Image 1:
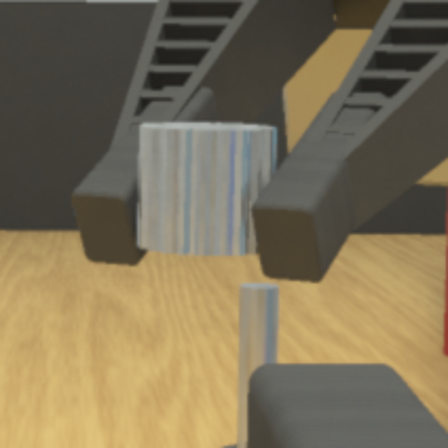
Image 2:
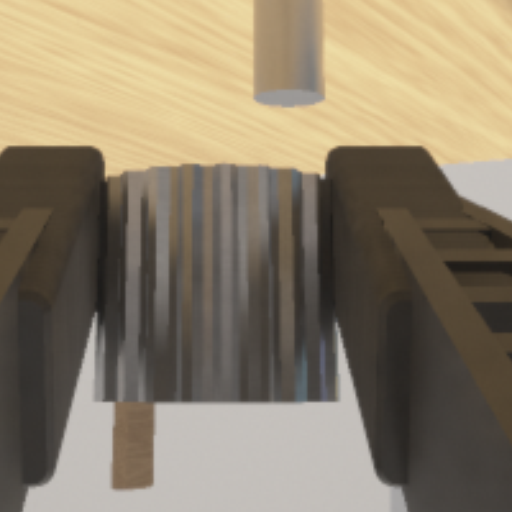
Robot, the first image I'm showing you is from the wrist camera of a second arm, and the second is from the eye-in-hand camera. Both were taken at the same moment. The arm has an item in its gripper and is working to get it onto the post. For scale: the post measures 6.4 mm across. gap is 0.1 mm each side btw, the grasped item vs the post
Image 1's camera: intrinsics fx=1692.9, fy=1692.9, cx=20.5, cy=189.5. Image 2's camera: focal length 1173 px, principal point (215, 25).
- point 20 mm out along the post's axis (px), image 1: (261, 162)
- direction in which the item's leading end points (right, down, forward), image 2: [0.00, -0.95, 0.30]

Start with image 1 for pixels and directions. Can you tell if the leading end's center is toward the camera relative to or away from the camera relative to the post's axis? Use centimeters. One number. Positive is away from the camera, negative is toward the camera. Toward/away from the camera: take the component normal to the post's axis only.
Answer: -0.42

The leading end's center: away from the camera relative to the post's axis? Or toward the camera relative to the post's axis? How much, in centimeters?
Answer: 0.42 cm toward
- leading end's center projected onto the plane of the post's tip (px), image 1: (204, 287)
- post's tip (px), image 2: (288, 98)
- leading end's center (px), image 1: (205, 247)
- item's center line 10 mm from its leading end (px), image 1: (206, 185)
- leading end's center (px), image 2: (216, 184)

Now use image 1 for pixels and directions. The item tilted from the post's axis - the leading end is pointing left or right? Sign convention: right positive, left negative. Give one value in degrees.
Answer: 0
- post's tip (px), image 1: (259, 285)
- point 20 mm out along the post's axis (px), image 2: (290, 328)
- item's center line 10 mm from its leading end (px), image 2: (216, 293)
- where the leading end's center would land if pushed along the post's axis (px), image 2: (217, 116)

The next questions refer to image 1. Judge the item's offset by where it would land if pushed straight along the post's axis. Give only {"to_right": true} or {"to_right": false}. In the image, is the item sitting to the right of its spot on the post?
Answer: {"to_right": false}

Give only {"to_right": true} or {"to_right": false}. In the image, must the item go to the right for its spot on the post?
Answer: {"to_right": true}
